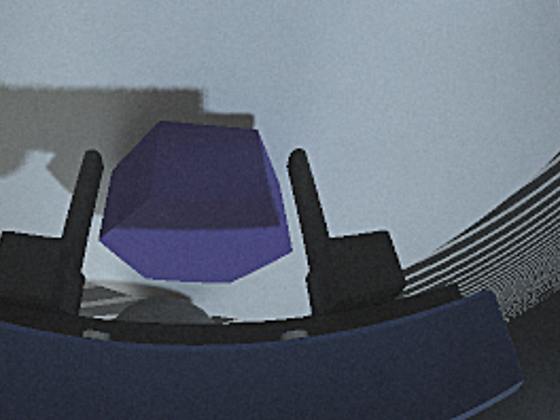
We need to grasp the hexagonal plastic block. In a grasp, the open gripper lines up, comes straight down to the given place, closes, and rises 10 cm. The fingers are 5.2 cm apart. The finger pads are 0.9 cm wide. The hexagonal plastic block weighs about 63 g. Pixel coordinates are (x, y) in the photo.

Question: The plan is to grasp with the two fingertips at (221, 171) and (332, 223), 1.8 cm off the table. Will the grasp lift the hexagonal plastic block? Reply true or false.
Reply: false
